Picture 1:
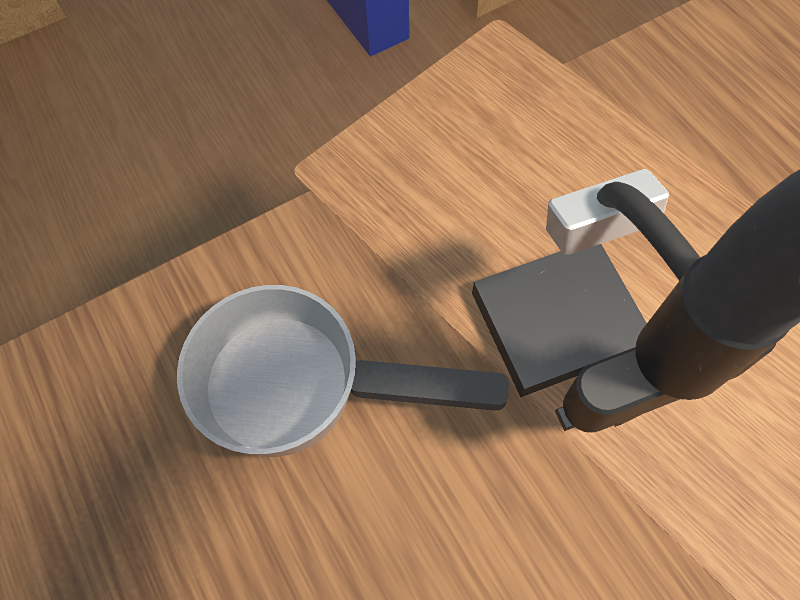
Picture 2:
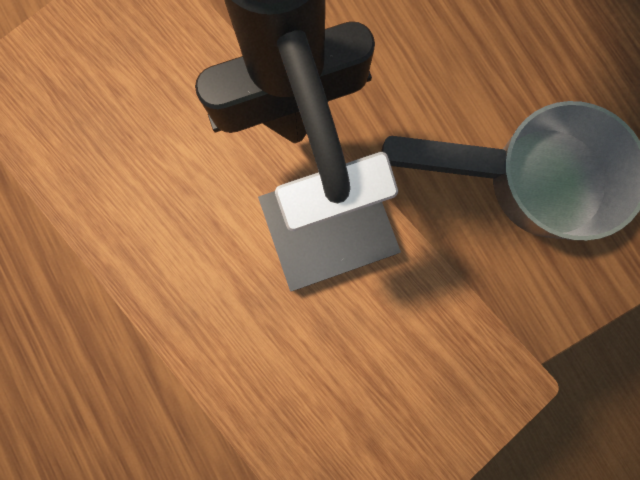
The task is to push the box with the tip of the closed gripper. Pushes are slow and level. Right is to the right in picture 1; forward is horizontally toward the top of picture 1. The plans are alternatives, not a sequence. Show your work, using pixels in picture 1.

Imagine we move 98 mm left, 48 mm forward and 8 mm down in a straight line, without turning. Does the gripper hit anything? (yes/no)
Path of the gripper's tip: (616, 421) to (469, 359)
Height above the table: 11 mm to 3 mm
After 51 mm, a finger hits the box at (546, 380).
Answer: yes

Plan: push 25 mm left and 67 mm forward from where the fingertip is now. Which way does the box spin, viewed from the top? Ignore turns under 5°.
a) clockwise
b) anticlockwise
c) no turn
Center of mass: (560, 315)
Path: (616, 421) to (569, 331)
Looking along the push, its line passes 1 mm right of the center of mass.
That leaves almost no lever to turn it.
Answer: c

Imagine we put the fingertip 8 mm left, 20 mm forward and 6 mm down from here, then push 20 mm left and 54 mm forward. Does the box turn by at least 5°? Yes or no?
Center of mass: (560, 315)
Path: (599, 396) to (562, 325)
The line of the push goes through the center of mass.
That leaves almost no lever to turn it.
Answer: No

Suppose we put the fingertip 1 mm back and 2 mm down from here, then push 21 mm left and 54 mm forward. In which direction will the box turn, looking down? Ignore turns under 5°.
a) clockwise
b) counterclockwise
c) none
Center of mass: (560, 315)
Path: (615, 423) to (577, 349)
The line of the push goes through the center of mass.
That leaves almost no lever to turn it.
Answer: c

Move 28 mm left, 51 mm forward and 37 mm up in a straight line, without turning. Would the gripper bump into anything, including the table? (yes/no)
Path of the gripper's tip: (616, 421) to (578, 331)
Height above the table: 11 mm to 48 mm
Nothing is in the way.
Answer: no

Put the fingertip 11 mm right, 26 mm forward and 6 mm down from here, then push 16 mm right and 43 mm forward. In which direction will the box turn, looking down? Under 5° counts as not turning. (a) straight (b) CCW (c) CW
Center of mass: (560, 315)
Path: (625, 387) to (639, 331)
Looking along the push, its line passes 57 mm right of the center of mass.
Pushing on the right turns it counterclockwise.
Answer: b

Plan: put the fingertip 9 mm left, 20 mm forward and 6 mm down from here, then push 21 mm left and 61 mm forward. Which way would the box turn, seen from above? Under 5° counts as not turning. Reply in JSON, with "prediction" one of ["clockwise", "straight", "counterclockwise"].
Center of mass: (560, 315)
Path: (598, 395) to (559, 316)
Looking along the push, its line passes 1 mm right of the center of mass.
That leaves almost no lever to turn it.
Answer: {"prediction": "straight"}

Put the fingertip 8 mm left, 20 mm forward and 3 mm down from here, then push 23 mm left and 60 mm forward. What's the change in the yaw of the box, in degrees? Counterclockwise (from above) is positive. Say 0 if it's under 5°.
Center of mass: (560, 315)
Path: (600, 393) to (559, 314)
The line of the push goes through the center of mass.
That leaves almost no lever to turn it.
Answer: 0
